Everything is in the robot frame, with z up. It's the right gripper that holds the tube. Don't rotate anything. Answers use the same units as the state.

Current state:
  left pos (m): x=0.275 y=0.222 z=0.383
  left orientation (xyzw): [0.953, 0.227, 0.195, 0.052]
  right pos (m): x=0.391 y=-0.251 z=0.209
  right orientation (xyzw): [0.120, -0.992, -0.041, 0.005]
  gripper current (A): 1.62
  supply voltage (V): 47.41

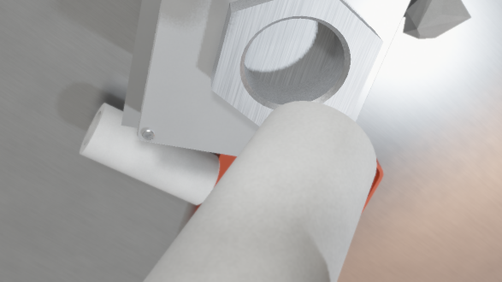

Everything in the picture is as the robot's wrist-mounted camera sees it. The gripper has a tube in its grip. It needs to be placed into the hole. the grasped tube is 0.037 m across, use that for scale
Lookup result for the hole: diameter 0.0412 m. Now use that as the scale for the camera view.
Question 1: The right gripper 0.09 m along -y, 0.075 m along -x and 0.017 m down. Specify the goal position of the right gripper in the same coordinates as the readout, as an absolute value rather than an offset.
x=0.316 y=-0.341 z=0.192

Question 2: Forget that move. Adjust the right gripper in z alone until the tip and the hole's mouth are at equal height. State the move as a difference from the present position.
x=0.000 y=0.000 z=-0.052
